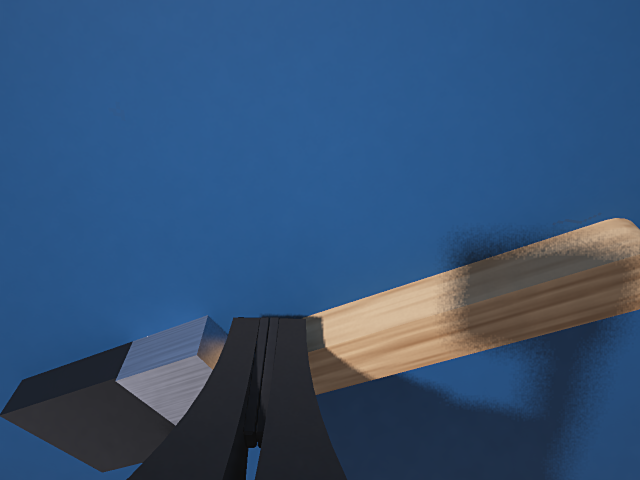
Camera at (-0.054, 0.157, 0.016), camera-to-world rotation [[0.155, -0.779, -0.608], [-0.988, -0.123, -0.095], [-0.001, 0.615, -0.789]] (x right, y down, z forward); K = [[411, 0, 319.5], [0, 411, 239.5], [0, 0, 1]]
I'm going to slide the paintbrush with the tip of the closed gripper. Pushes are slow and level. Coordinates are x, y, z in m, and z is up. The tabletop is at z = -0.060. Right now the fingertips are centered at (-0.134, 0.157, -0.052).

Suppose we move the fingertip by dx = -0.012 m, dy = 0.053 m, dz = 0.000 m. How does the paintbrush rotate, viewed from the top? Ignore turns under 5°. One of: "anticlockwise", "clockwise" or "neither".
neither
